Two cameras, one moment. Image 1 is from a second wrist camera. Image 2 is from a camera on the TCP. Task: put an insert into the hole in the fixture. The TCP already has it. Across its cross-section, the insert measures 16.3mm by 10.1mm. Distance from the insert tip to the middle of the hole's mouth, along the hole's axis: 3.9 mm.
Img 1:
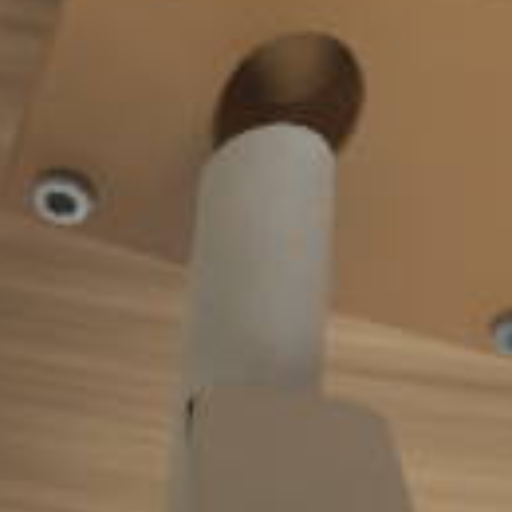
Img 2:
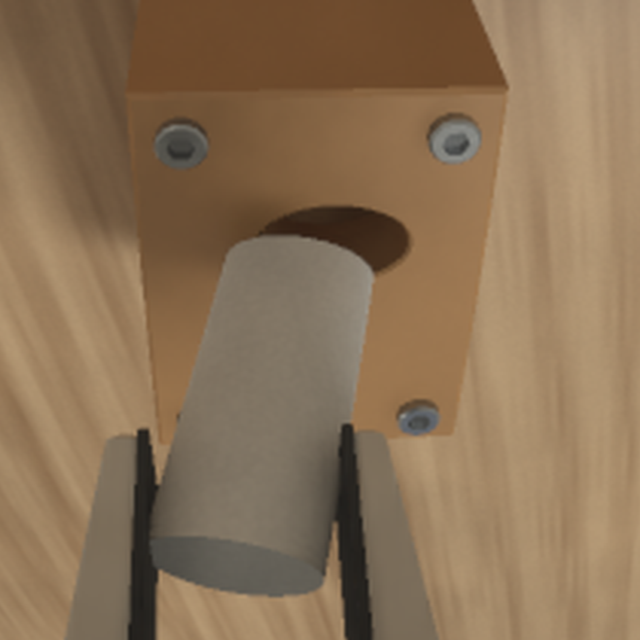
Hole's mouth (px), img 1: [287, 113]
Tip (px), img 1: [266, 179]
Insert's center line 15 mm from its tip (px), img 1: [252, 345]
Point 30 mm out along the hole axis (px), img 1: [254, 411]
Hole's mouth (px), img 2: [333, 246]
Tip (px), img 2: [299, 269]
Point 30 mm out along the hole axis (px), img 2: [358, 455]
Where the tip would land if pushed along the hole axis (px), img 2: [297, 247]
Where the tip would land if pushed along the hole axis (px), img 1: [269, 147]
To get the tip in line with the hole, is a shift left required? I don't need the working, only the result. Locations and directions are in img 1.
No
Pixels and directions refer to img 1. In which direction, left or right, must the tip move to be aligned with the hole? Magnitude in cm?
Right, 0.11 cm
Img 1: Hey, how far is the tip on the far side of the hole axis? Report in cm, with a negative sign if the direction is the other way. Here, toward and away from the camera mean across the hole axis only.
0.39
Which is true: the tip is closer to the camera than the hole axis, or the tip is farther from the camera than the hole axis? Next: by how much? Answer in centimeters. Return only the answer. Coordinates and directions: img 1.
Farther, 0.39 cm
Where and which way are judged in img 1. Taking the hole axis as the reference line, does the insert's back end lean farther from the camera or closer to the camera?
Farther
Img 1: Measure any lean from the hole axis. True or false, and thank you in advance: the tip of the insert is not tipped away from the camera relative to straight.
True
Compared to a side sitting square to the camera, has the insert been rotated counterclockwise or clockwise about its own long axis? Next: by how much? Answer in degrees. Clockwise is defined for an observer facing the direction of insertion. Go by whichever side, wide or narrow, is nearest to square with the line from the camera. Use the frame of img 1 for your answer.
Clockwise, 15.8 deg
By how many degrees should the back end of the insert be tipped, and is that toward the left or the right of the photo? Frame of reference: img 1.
1.6°, toward the left.
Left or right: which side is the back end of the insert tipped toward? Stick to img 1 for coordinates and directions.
Right
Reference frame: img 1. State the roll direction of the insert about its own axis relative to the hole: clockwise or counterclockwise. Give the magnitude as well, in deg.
0.0 deg
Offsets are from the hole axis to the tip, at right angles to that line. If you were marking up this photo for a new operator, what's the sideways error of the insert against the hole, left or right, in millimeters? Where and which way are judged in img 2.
Left, 4.0 mm
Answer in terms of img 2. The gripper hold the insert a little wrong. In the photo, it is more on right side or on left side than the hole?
Left side
